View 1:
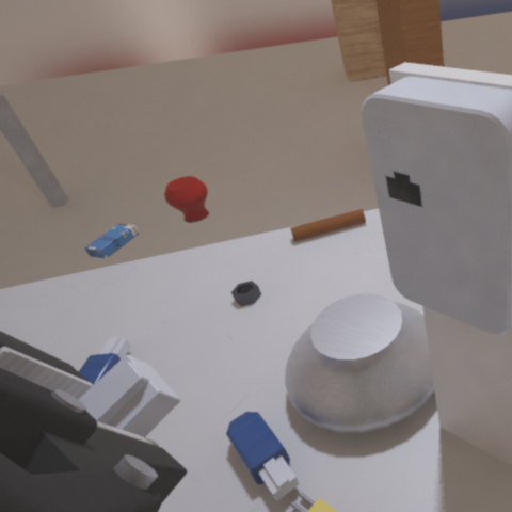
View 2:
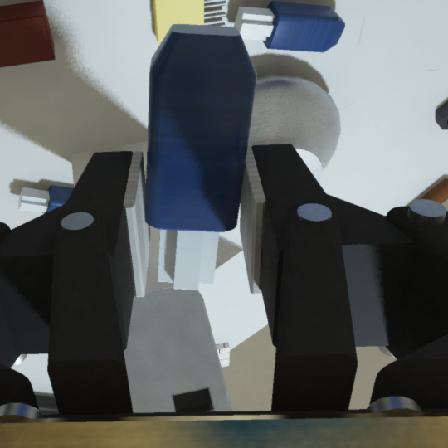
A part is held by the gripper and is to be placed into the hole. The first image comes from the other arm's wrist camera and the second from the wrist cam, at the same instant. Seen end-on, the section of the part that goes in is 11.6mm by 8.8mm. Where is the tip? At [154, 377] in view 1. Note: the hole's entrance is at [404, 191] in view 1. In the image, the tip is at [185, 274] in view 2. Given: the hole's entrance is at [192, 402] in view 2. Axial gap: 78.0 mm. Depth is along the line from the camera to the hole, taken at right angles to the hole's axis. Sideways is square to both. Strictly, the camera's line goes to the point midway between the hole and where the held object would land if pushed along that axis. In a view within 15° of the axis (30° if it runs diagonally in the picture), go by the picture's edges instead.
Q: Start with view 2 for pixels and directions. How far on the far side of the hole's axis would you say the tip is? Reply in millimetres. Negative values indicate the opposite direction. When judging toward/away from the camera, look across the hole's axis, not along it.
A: 0
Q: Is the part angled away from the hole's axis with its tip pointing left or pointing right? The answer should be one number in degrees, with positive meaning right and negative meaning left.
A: -7
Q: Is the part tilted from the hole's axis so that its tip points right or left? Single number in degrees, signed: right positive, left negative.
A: -7
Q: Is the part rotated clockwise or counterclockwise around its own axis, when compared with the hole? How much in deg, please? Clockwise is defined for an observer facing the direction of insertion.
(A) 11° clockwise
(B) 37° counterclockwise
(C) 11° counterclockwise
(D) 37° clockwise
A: A
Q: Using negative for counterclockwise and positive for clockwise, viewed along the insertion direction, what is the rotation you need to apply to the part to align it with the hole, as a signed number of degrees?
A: -11°
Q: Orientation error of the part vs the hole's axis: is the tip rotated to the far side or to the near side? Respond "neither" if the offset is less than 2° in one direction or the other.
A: Near side
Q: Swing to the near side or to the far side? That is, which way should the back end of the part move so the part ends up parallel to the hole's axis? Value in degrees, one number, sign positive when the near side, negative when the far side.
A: 21
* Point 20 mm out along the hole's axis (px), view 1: [358, 225]
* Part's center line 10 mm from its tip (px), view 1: [110, 420]
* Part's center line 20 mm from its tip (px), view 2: [192, 191]
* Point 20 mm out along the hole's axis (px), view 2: [191, 379]
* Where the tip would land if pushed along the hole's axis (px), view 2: [194, 402]
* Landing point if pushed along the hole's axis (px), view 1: [403, 191]
